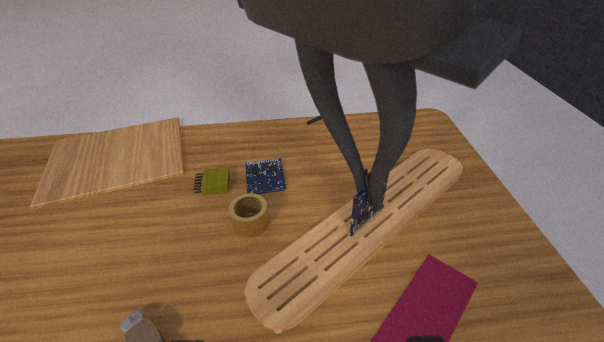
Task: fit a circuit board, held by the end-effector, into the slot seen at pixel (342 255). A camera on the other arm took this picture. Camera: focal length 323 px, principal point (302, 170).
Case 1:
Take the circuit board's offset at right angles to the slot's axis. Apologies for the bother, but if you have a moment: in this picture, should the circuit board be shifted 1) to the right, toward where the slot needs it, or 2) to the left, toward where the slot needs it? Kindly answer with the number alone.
2

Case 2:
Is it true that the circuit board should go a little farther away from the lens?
No

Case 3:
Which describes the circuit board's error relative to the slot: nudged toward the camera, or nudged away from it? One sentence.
It's nudged away from the camera.

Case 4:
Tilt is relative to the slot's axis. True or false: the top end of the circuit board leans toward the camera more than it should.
True

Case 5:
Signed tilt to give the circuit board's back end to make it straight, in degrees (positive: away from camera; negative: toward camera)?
+4°
